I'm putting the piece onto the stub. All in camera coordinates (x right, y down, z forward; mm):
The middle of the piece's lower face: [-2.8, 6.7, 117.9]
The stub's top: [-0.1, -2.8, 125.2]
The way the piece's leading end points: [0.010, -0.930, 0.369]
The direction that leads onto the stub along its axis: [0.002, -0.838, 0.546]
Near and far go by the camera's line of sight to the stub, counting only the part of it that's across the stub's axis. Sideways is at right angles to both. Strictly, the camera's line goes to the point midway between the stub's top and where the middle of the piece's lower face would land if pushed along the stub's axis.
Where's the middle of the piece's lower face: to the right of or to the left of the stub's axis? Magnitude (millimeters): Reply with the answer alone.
Left, 2.7 mm
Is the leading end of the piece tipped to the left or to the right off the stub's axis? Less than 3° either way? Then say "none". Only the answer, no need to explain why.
none
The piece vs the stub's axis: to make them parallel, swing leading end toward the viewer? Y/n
No
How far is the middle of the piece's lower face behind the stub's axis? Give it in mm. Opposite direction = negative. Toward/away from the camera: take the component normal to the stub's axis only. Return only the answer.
-0.9
